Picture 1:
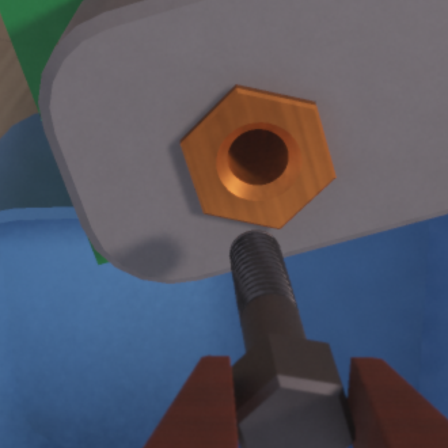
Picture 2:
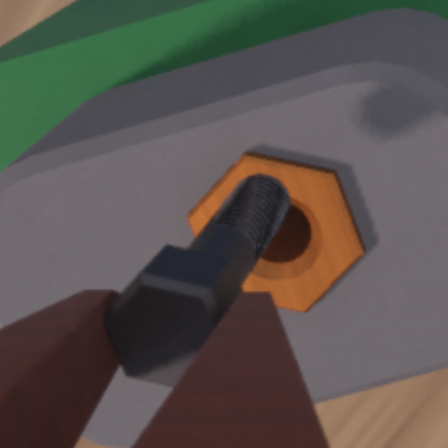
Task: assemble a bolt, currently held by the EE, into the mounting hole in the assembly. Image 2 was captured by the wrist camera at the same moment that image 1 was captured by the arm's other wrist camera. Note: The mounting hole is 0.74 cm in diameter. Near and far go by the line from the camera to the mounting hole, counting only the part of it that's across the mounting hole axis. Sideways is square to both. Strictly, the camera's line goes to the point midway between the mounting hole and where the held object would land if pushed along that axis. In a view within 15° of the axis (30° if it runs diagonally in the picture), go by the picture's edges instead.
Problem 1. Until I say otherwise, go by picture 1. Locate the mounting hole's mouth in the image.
[259, 162]
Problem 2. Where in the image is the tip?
[254, 251]
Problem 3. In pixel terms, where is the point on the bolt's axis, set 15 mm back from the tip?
[273, 334]
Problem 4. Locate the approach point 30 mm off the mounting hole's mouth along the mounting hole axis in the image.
[289, 312]
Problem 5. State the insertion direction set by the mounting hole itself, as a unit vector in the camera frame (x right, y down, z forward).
[0.00, -0.30, 0.95]
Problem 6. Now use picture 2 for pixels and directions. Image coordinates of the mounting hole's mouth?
[274, 237]
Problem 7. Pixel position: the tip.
[262, 199]
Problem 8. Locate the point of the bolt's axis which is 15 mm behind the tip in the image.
[215, 266]
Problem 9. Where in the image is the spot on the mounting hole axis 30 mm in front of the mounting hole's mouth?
[193, 387]
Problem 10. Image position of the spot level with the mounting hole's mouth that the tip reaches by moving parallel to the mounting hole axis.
[279, 171]
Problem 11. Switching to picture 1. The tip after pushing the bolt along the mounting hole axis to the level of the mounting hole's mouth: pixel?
[249, 219]
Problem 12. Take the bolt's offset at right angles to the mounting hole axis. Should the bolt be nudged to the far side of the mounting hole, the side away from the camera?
No
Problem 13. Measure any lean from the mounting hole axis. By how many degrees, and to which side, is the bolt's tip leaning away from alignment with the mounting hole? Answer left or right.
2 degrees, left
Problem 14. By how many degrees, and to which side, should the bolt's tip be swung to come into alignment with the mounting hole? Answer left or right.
2 degrees, right
